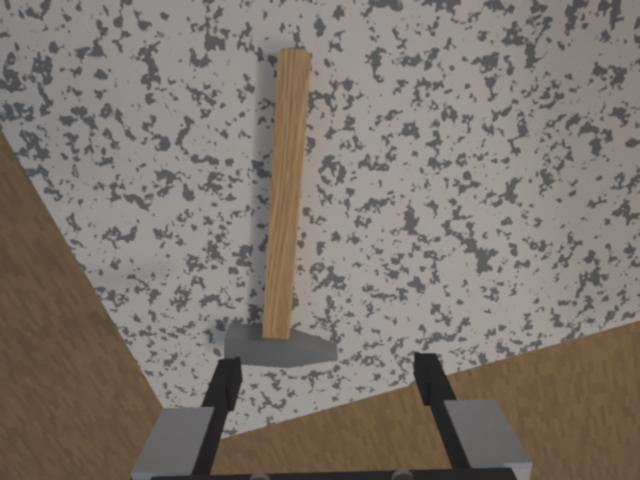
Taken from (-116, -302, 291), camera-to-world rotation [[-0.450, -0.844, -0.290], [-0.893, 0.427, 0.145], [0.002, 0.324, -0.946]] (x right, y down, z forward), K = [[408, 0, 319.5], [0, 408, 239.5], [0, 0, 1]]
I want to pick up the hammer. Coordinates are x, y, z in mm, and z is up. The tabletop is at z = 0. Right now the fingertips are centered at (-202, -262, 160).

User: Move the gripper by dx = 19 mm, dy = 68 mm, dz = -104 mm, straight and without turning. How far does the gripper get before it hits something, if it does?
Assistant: All the way
